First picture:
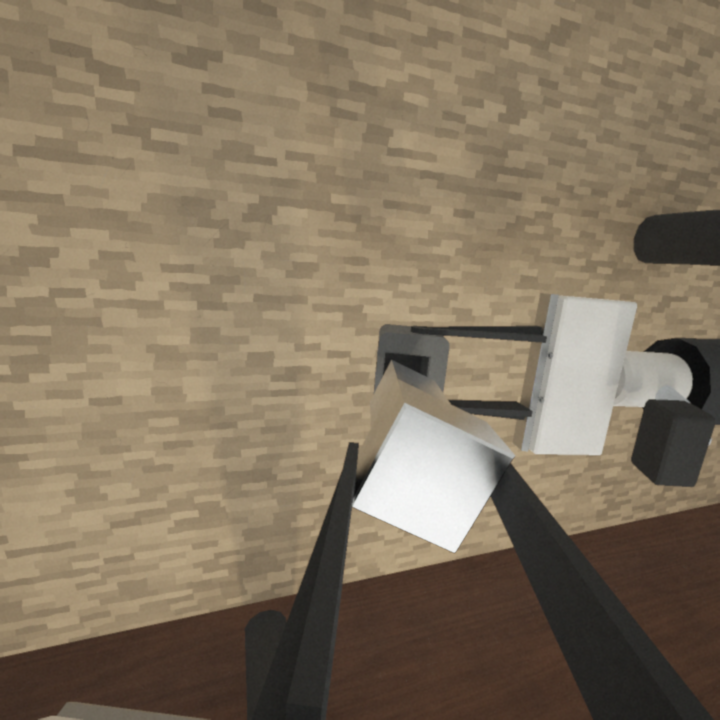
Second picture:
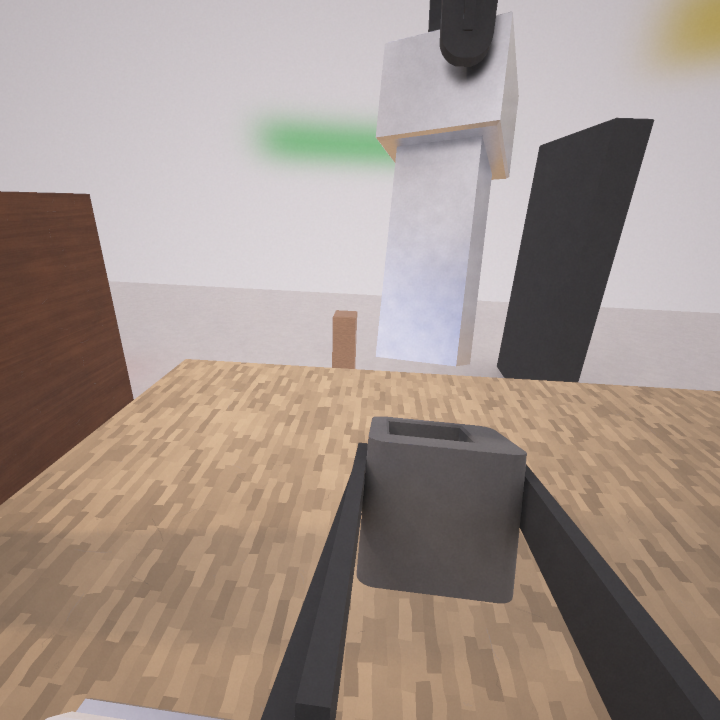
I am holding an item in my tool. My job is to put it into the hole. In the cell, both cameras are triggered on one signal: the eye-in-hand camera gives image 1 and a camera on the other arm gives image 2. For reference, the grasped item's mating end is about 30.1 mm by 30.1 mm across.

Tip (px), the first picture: (402, 391)
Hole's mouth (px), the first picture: (404, 376)
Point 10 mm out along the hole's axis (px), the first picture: (405, 379)
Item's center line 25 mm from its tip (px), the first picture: (406, 403)
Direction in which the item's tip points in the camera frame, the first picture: [0.02, -0.20, 0.98]
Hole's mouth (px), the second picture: (428, 429)
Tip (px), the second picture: (425, 360)
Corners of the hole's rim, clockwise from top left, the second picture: (388, 418), (459, 425), (477, 442), (389, 433)
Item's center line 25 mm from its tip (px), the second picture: (432, 297)
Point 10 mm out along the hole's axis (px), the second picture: (430, 403)
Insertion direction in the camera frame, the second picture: [-0.09, 1.00, 0.02]
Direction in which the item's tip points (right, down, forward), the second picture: [-0.10, 0.99, 0.06]
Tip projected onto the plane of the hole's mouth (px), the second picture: (419, 427)
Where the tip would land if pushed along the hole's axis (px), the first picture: (400, 380)
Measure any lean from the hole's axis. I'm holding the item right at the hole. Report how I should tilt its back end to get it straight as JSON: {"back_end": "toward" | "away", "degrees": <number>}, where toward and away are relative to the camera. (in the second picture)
{"back_end": "away", "degrees": 2}
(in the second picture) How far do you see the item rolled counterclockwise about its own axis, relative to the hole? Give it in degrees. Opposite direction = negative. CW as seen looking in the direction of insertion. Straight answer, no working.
-21
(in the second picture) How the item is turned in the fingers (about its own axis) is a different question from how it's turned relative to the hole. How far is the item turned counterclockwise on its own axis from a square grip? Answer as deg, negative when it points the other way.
-21
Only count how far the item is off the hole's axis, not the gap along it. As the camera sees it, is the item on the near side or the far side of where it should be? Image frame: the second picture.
the far side
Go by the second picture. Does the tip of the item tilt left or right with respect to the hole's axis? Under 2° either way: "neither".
neither
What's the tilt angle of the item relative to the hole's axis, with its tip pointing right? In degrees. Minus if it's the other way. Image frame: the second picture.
-1
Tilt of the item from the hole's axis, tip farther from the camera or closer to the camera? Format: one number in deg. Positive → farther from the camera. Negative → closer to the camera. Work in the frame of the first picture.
0
